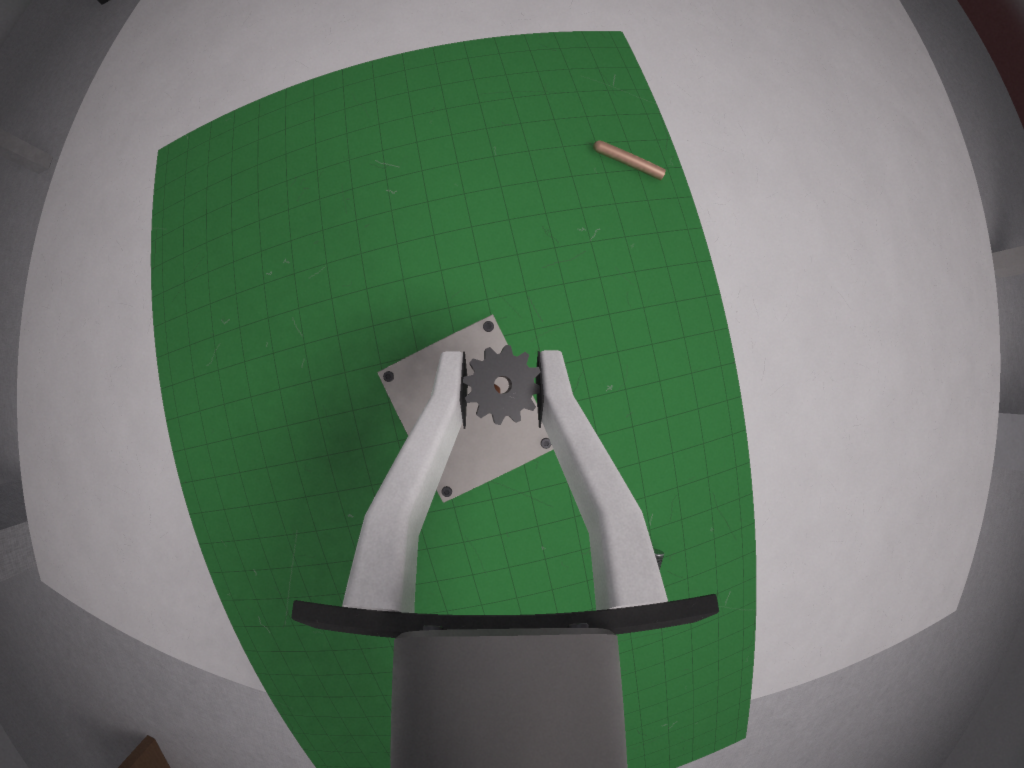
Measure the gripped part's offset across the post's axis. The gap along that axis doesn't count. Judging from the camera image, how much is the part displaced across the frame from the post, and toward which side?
2 mm toward the right
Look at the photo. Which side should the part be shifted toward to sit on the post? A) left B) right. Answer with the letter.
A
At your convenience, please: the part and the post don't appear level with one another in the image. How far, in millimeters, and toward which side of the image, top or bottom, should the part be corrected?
Toward the bottom, 3 mm
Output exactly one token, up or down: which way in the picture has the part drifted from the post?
up
